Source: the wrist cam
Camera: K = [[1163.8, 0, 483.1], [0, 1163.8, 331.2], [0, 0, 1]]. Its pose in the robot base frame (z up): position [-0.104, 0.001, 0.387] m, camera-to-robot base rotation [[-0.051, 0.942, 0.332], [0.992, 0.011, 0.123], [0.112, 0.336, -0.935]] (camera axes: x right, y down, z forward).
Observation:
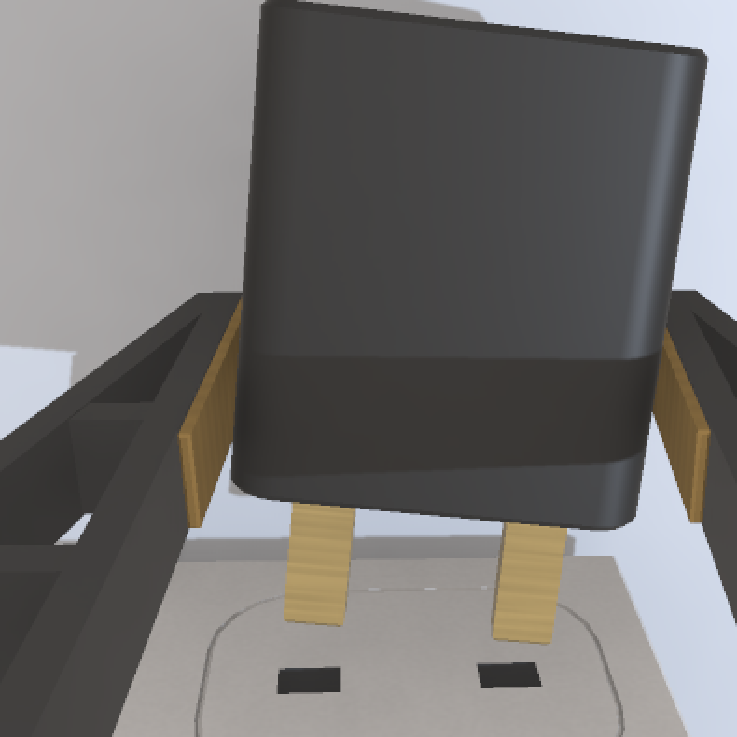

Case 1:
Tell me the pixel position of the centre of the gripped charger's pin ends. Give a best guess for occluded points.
(418, 626)
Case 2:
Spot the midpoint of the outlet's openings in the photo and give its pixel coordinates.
(410, 677)
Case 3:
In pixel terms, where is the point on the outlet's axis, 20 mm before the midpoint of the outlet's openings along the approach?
(415, 516)
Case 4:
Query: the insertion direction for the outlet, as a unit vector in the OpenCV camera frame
[-0.05, 0.94, 0.33]
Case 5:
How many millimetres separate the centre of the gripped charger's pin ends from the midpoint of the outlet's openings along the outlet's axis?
7.6 mm
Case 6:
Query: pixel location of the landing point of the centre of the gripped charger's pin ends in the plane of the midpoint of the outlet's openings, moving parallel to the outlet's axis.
(415, 686)
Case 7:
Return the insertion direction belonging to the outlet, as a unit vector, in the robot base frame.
[1.00, 0.00, 0.00]
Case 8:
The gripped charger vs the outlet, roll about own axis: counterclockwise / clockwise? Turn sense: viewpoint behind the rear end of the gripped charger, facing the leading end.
Clockwise
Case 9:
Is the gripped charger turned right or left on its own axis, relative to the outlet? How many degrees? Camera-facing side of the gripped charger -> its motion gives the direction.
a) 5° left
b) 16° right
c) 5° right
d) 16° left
a
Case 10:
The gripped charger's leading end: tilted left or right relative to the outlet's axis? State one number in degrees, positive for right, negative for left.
-4
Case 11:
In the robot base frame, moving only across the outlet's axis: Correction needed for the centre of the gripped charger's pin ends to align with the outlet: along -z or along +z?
-z
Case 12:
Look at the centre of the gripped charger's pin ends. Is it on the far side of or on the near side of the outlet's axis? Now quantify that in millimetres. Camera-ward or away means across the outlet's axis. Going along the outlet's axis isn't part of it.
1.5 mm to the near side
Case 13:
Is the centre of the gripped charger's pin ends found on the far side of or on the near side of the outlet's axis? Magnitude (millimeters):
1.5 mm to the near side
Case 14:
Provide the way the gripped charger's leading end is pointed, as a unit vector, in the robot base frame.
[0.99, -0.07, 0.08]
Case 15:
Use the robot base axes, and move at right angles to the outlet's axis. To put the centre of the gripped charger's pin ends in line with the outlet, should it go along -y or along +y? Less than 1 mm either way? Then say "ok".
ok
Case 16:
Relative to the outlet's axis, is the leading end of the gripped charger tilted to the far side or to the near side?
Near side
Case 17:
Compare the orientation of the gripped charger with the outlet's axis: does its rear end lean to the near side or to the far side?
Far side
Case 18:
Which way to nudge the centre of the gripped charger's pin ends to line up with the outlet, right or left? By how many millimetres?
0.7 mm left
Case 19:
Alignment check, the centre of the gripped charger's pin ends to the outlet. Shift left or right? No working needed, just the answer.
Left
